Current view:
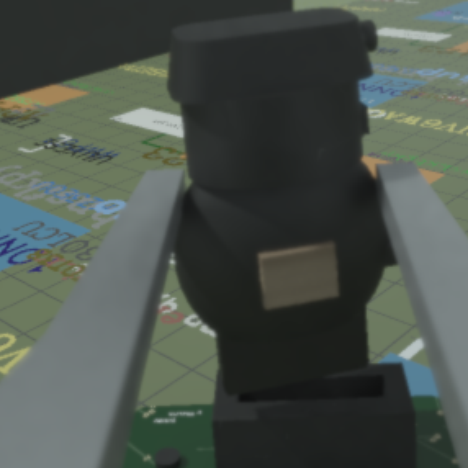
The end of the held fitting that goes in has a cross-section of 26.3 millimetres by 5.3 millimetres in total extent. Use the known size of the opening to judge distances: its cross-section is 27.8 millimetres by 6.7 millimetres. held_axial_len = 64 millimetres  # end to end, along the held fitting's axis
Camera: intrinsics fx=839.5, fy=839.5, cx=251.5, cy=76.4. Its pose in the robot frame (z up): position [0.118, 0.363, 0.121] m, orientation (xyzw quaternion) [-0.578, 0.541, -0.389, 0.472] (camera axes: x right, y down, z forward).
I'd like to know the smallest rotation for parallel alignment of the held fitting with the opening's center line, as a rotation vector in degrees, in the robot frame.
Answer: [2, 0, 0]
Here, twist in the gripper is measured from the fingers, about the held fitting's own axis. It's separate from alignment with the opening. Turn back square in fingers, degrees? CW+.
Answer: +13°
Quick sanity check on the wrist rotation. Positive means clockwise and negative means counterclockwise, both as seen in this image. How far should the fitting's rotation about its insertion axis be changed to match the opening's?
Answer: 13°
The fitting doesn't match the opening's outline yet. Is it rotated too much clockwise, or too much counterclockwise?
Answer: It's rotated too much counterclockwise.
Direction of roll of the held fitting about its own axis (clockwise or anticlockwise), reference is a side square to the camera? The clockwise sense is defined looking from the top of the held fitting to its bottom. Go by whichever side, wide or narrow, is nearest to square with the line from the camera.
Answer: anticlockwise
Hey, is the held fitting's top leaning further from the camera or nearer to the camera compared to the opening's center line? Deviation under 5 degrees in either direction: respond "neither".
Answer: neither
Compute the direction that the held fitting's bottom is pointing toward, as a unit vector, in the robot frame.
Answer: [0.00, -0.03, -1.00]
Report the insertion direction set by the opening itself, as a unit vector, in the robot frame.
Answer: [0.00, 0.00, -1.00]
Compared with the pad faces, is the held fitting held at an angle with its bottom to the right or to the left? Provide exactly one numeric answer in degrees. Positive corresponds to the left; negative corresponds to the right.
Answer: -3
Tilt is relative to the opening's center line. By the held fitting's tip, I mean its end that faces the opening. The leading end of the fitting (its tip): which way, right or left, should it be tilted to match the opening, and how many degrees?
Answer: Left, 2°
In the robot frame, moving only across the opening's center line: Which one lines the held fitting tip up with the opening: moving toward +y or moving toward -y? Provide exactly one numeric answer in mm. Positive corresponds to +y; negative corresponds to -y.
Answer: -2.3
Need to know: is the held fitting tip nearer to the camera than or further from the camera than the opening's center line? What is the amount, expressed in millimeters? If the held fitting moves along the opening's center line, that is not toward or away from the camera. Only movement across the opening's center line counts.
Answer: nearer, 5.7 mm
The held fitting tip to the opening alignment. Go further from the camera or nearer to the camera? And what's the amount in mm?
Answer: further, 5.7 mm
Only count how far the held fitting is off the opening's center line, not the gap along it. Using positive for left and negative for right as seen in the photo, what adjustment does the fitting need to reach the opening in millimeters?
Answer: -2.8 mm
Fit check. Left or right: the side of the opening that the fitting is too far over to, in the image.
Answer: Left
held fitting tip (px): (294, 373)
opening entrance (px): (311, 388)
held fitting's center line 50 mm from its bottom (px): (271, 106)
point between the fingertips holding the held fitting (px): (280, 178)
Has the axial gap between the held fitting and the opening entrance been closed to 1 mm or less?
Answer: no
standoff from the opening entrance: 7.1 mm
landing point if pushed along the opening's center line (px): (296, 408)
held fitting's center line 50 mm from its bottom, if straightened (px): (280, 105)
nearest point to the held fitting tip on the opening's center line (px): (309, 355)
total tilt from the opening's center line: 2 degrees
